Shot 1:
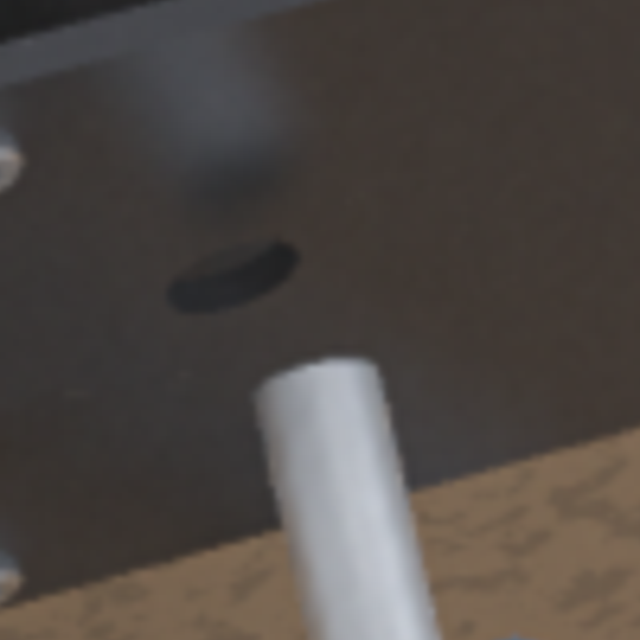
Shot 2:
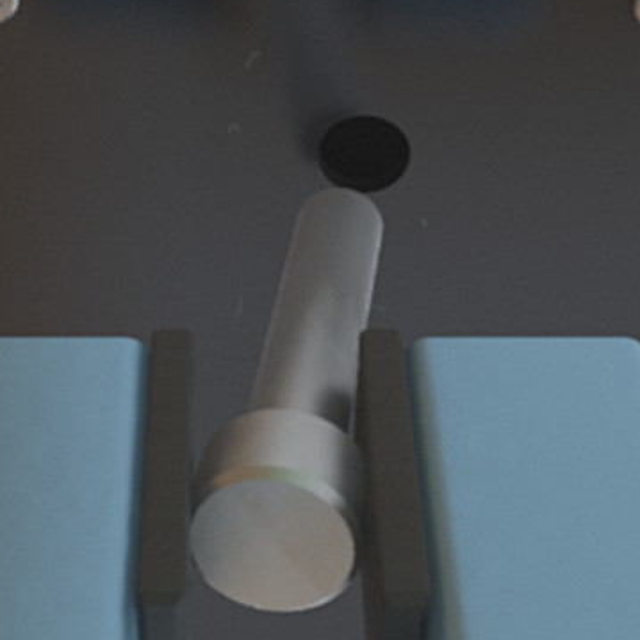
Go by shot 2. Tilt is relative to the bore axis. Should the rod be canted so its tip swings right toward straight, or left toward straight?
Left

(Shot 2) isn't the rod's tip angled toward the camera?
no

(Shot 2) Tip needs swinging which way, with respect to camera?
Toward the camera.

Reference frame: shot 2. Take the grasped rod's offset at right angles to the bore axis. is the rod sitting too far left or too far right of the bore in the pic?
too far left

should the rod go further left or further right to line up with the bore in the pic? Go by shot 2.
further right

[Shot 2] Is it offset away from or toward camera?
Away
